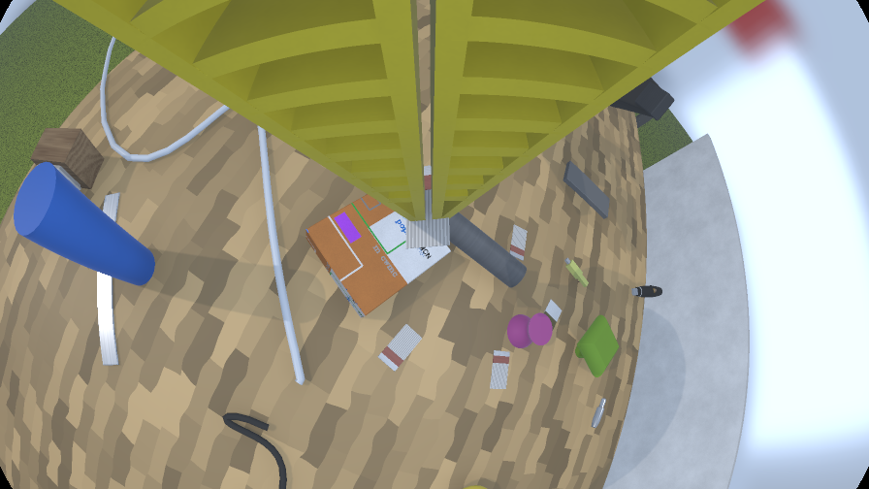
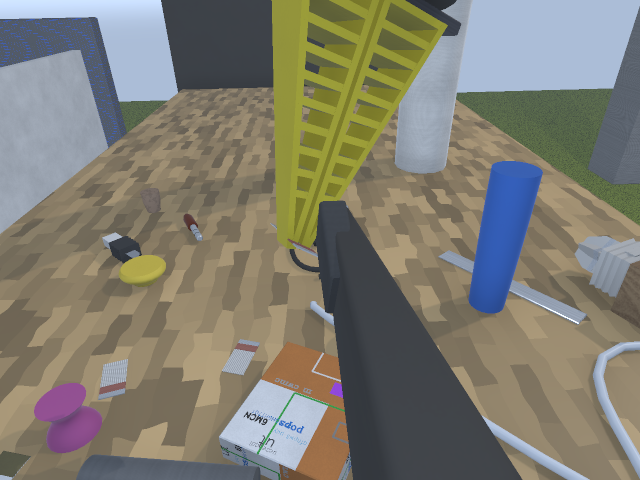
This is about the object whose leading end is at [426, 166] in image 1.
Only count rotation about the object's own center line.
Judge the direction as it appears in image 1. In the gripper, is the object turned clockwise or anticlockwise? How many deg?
16° anticlockwise

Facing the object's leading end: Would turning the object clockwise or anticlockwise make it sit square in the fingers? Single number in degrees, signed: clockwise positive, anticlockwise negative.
-16

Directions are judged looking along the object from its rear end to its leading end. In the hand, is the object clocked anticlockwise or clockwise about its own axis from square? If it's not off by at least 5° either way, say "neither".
Anticlockwise
